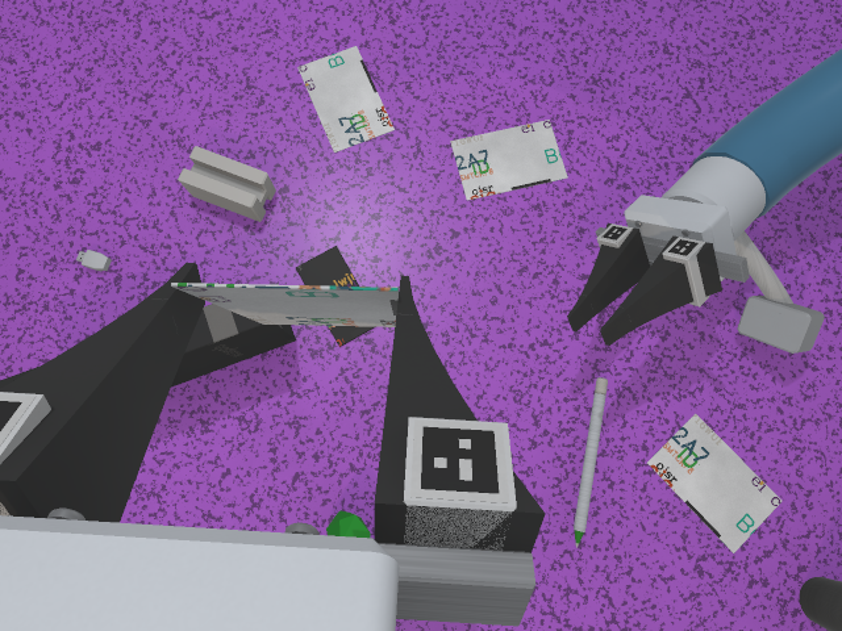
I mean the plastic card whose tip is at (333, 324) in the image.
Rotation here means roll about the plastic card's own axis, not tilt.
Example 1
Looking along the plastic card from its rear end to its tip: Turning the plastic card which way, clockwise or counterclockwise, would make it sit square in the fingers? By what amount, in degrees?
2° clockwise
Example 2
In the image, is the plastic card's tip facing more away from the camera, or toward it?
away
